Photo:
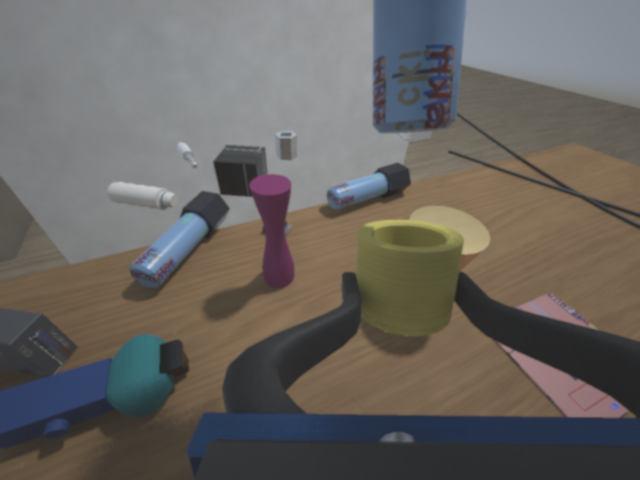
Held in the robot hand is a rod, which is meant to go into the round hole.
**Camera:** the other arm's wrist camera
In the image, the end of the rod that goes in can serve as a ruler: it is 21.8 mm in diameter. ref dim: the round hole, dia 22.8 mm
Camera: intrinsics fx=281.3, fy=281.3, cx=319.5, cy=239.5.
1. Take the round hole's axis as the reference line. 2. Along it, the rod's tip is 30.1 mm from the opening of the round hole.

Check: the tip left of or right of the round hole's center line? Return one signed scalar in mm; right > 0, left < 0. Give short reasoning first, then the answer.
Tip at (412, 131), round hole at (408, 233)
Gap along the axis ≈ 30.1 mm
Pushed straight in, it lands at (402, 234)
Its miss has a component of 5.2 px left
Scale that way ≈ 3.32 px/mm
Offset = 5.2 / 3.32 = 1.6 mm
So: -1.6

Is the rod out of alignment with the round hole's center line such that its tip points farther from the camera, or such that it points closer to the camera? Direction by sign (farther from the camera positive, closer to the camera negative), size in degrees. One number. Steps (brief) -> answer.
Tip at (412, 131)
20 mm back along its center line: (415, 47)
If it were straight, that would be at (420, 46)
The difference has a component of 0.5 px farther from the camera
At about 1.14 px/mm, that's 0.5 / 1.14 = 0.4 mm
Its back end leans asin(0.4 / 20) = 1° that way, so its tip points closer to the camera
So: -1
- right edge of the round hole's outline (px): (447, 236)
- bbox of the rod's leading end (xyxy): [379, 128, 447, 133]
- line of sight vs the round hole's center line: 72°
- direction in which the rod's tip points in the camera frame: [0.05, 0.95, 0.30]
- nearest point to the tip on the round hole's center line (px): (418, 131)
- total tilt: 3°
